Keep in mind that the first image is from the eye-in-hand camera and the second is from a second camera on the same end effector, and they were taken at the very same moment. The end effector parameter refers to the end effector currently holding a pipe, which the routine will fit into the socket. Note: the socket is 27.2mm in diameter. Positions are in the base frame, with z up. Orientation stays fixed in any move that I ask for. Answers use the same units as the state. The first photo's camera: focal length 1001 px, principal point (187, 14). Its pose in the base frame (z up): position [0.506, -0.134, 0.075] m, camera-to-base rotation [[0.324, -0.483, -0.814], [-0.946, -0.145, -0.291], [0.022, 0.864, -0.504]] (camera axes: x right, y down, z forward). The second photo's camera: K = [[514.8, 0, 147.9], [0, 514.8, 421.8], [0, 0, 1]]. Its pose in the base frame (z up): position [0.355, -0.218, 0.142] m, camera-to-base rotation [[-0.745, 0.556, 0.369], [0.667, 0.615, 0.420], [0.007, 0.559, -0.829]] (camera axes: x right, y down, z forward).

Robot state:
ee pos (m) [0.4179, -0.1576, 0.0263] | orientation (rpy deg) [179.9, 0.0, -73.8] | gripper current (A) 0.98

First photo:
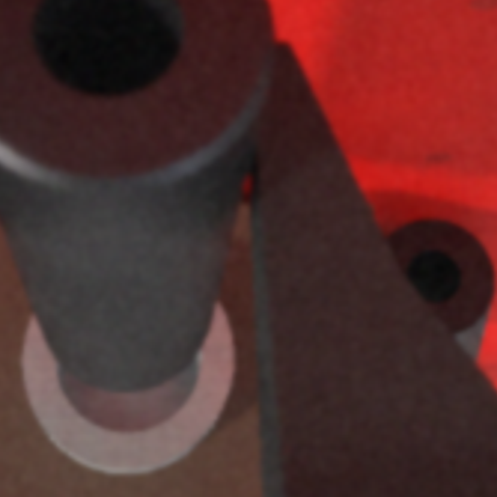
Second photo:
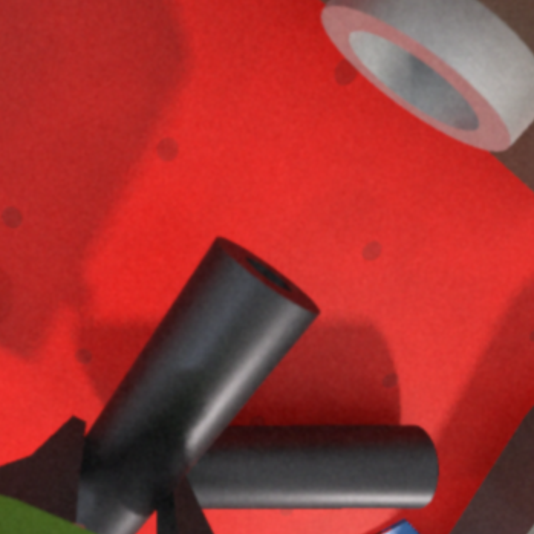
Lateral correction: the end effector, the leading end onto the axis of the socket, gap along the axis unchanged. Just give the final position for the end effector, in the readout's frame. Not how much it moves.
[0.4179, -0.1577, 0.0263]
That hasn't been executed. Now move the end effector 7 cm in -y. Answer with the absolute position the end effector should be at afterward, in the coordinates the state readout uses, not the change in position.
[0.4179, -0.2276, 0.0263]
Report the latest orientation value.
[179.9, 0.0, -73.8]
